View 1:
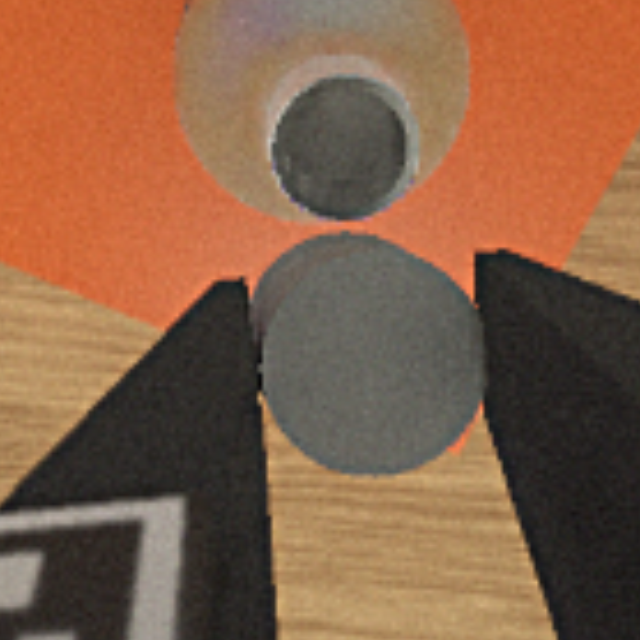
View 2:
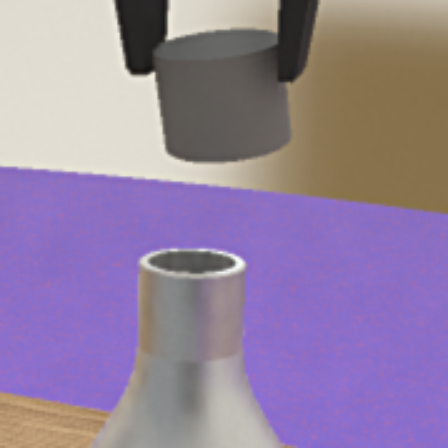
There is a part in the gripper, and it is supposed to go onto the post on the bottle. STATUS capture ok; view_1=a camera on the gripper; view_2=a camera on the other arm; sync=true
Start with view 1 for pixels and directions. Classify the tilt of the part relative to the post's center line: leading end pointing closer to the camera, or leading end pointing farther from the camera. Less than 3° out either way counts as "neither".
farther
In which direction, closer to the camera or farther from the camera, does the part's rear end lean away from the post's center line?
closer
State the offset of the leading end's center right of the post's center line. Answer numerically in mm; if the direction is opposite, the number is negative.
-5.6
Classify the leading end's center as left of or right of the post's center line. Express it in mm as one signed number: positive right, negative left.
-5.6
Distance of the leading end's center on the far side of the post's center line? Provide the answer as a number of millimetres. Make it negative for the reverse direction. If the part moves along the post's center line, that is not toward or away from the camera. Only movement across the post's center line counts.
15.5
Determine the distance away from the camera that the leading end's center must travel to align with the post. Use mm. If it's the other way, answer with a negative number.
-15.5
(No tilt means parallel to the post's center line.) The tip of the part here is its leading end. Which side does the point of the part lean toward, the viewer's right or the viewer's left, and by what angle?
The viewer's left, 8°
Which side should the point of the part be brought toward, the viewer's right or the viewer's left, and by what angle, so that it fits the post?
The viewer's right, 8°
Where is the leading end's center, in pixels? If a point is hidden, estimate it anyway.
[343, 331]
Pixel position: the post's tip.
[345, 149]
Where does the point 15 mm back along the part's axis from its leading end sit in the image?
[369, 358]
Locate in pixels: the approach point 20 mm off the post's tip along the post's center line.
[360, 192]
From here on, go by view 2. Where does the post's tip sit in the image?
[192, 261]
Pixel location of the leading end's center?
[228, 142]
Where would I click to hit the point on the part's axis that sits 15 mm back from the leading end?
[219, 62]
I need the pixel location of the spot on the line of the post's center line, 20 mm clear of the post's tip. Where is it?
[195, 146]
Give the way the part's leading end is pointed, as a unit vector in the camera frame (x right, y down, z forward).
[0.13, 0.82, 0.56]
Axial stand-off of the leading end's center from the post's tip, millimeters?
18.3 mm
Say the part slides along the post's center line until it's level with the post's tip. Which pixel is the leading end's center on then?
[225, 240]
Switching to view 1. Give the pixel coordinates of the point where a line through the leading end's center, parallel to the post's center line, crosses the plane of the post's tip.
[332, 279]
